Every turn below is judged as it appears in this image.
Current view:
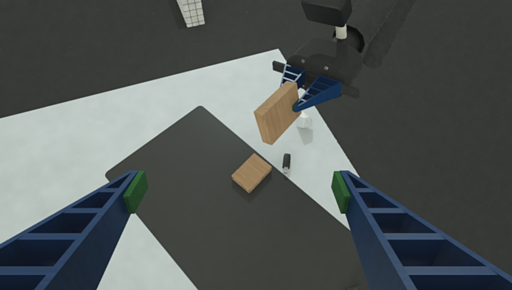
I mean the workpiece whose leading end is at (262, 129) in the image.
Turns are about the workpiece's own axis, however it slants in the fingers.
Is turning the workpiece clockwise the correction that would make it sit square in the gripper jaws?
yes
